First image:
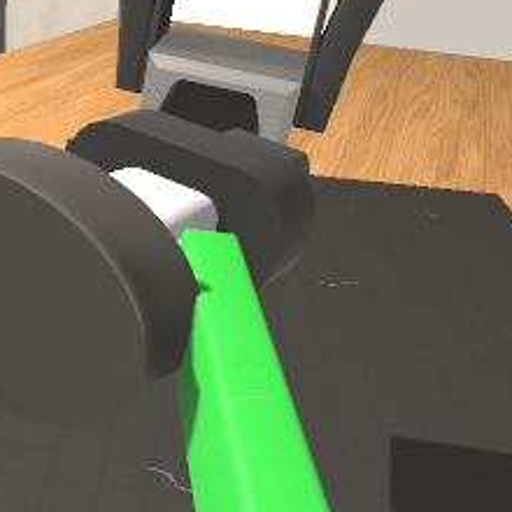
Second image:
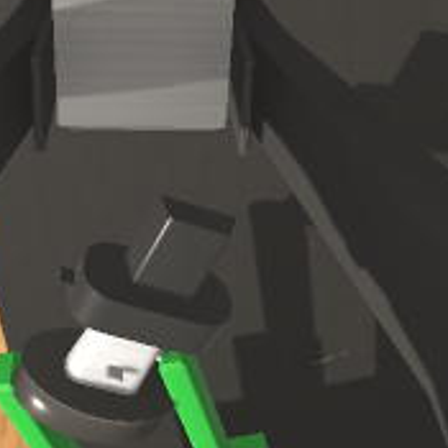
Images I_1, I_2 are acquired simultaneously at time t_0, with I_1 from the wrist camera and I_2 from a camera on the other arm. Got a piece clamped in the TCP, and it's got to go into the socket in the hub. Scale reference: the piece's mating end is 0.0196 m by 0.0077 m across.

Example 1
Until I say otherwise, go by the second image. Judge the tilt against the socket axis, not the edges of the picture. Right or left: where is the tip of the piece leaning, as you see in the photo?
right

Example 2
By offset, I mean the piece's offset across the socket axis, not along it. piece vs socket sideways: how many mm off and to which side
14 mm, right
